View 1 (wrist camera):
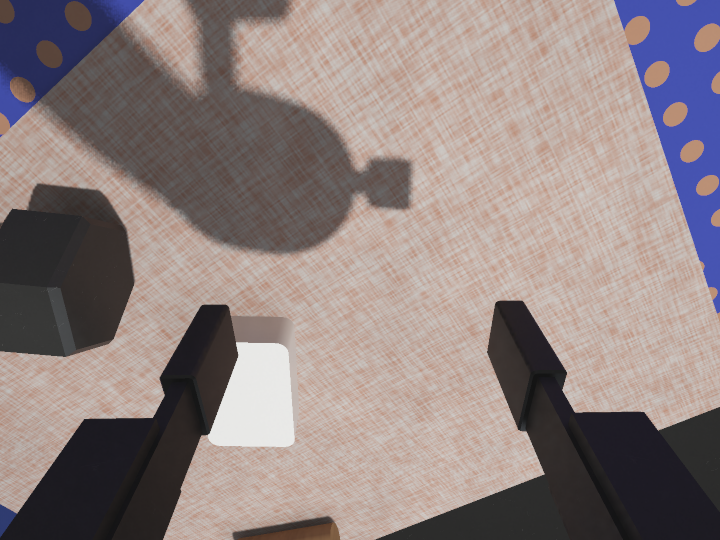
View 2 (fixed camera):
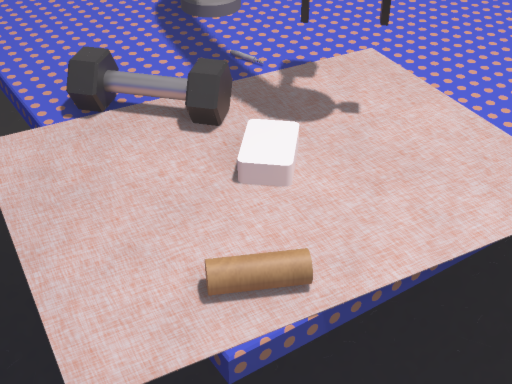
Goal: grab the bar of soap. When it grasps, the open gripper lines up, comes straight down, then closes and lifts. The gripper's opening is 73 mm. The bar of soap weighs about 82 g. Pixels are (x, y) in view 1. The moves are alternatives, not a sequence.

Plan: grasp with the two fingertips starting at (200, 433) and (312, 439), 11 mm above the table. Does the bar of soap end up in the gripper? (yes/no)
no

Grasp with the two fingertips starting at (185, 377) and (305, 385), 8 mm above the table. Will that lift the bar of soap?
Yes

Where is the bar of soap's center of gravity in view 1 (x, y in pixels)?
(250, 383)

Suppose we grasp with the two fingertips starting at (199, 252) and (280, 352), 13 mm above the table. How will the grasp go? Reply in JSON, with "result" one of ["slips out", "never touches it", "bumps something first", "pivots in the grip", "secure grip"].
{"result": "bumps something first"}

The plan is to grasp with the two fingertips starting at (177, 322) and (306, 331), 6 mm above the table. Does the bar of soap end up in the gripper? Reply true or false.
true

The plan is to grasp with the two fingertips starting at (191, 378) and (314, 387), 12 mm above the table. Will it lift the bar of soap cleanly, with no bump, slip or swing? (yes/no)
yes

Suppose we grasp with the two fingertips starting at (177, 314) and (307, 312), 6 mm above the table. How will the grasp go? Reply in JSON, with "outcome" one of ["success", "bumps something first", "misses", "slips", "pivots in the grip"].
{"outcome": "slips"}

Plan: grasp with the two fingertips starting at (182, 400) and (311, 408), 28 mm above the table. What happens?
The fingers miss it, and close on air.

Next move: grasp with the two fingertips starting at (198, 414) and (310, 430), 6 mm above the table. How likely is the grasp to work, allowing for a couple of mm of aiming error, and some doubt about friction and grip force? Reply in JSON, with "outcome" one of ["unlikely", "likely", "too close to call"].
{"outcome": "likely"}

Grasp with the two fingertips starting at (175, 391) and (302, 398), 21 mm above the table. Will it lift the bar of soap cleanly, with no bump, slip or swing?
Yes
